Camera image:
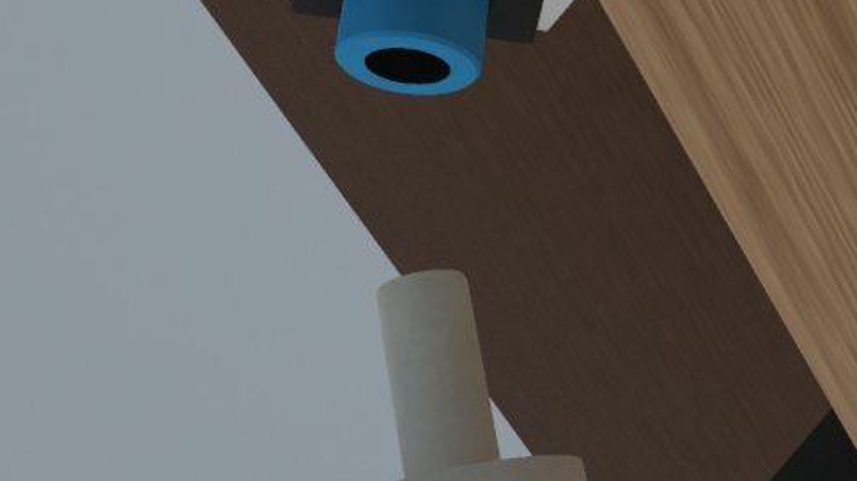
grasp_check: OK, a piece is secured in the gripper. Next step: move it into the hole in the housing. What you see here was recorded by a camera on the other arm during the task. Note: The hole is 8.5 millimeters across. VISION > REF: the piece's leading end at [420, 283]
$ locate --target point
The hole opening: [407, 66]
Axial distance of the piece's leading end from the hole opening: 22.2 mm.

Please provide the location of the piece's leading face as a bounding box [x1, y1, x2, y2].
[377, 269, 463, 297]
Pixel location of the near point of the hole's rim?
[409, 48]
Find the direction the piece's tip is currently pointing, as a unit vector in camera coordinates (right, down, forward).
[-0.19, -0.88, 0.44]
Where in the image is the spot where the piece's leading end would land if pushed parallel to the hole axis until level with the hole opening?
[448, 57]
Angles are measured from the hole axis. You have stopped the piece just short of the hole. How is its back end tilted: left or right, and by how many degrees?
Right, 16°
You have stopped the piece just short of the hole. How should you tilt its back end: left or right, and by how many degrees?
Left, 16°
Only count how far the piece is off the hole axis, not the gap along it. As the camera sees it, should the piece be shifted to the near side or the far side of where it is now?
the far side
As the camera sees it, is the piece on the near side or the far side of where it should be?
the near side
